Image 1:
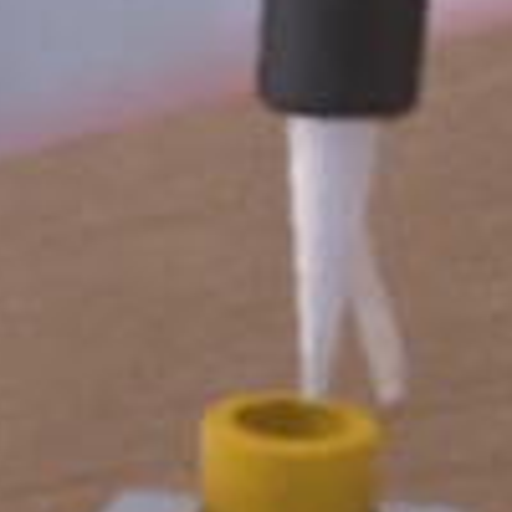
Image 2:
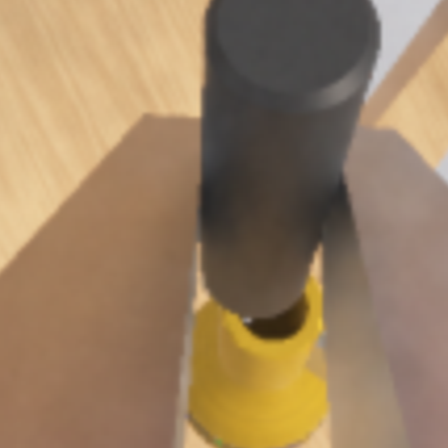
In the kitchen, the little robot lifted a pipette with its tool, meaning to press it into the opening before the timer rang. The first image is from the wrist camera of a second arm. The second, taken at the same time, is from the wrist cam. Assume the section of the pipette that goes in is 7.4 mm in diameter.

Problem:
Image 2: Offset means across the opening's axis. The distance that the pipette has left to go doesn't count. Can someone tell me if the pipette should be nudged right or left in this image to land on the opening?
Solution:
It should be nudged right.
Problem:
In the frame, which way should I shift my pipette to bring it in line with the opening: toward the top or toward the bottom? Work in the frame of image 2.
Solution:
top
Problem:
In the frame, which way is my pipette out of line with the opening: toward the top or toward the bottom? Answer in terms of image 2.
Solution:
bottom
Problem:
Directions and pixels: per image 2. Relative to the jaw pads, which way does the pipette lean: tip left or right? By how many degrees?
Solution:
0°
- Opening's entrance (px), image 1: (291, 419)
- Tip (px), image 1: (315, 399)
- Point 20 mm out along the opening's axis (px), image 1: (307, 171)
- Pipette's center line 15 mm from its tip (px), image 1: (328, 219)
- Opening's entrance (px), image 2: (273, 306)
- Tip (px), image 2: (247, 315)
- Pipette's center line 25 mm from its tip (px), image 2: (255, 263)
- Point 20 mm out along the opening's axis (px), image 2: (283, 265)
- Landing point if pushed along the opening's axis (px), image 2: (247, 316)
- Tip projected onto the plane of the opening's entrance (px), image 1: (314, 407)
